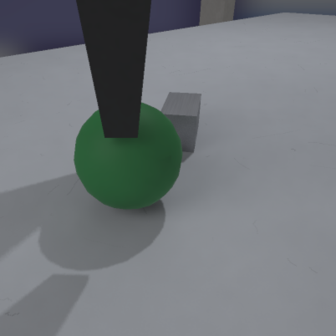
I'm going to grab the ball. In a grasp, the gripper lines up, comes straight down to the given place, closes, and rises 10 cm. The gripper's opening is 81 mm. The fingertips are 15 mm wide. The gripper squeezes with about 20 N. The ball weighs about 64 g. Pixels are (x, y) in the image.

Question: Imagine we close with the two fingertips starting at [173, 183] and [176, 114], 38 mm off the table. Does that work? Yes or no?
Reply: No
